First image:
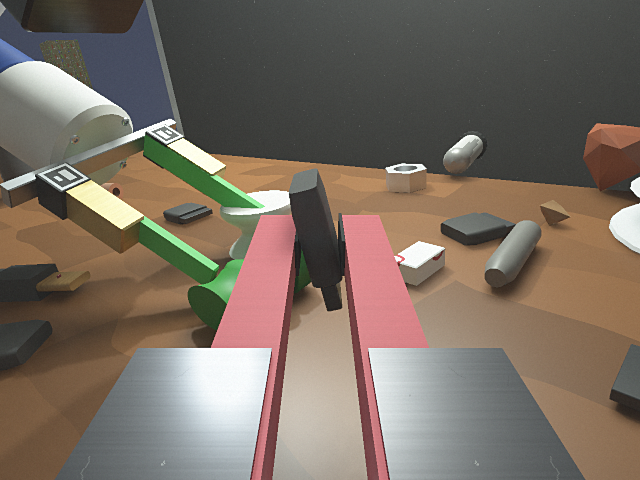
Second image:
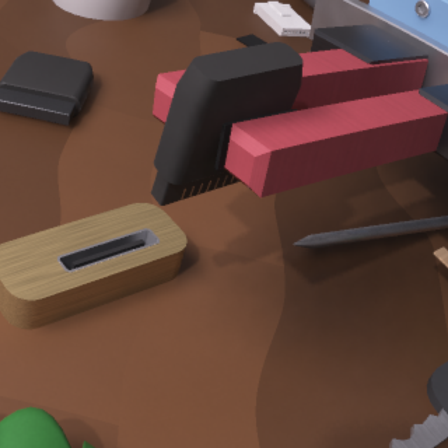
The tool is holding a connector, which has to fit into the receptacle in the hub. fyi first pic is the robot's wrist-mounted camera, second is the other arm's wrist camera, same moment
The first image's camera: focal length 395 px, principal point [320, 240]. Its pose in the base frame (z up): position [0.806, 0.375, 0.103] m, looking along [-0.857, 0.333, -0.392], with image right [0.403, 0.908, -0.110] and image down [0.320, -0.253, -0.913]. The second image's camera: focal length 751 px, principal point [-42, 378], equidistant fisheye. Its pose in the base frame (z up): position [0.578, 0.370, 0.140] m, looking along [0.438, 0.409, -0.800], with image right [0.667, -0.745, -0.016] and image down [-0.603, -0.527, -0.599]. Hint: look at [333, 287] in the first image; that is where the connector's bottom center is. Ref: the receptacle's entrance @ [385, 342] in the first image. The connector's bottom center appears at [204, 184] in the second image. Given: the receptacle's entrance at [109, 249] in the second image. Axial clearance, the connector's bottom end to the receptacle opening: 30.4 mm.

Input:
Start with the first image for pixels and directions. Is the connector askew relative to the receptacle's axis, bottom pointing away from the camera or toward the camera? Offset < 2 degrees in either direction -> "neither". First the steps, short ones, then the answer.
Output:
Bottom at [333, 287]
30 mm back along its center line: [308, 196]
If it were straight, that would be at [323, 194]
The difference has a component of 0.7 px away from the camera
At about 1.08 px/mm, that's 0.7 / 1.08 = 0.6 mm
Its back end leans asin(0.6 / 30) = 1° that way, so its bottom points toward the camera
Final answer: neither

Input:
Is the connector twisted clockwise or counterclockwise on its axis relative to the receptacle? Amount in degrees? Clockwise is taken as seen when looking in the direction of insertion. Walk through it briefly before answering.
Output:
Across its bottom, its midline runs from [326, 289] to [340, 286]
Matched to the receptacle, that would run from [326, 289] to [340, 286]
So it's rolled about 0°
Final answer: 0 degrees

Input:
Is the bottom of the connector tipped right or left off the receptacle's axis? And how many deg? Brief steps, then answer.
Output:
Bottom at [333, 287]
30 mm back along its center line: [308, 196]
If it were straight, that would be at [323, 194]
The difference has a component of 15.0 px left
At about 3.54 px/mm, that's 15.0 / 3.54 = 4.2 mm
Its back end leans asin(4.2 / 30) = 8° that way, so its bottom points right
Final answer: right, 8 degrees

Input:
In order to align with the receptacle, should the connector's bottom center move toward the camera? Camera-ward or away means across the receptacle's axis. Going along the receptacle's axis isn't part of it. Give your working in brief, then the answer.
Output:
The first image: bottom at [333, 287], receptacle at [385, 342]
The second image: bottom at [204, 184], receptacle at [109, 249]
Let g be the gap along the axis, d the offset away from the first image's camera, and s the offset to the right in the first image
s ≈ -15.8 mm
In the first image it looks 16.5 mm out along the axis: 0.79 g + 0.62 d + 0.04 s = 16.5
In the second image it looks 18.2 mm out along the axis: 0.74 g - 0.4 d + 0.54 s = 18.2
Solving: g = 30.2 mm, d = -10.9 mm
Final answer: no
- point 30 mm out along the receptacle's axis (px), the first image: [381, 268]
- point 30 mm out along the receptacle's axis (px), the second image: [126, 154]
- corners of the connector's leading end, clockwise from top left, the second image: [149, 192], [243, 164], [254, 177], [160, 207]
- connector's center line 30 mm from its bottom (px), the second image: [243, 80]
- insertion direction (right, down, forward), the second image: [0.02, 0.60, 0.80]
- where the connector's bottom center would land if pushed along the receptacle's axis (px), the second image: [177, 280]
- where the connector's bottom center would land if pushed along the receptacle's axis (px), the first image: [342, 365]

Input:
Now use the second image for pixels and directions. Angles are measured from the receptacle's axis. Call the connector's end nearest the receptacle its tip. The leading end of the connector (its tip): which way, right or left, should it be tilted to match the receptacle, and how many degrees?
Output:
Right, 4°

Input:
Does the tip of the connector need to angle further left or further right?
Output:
Further right
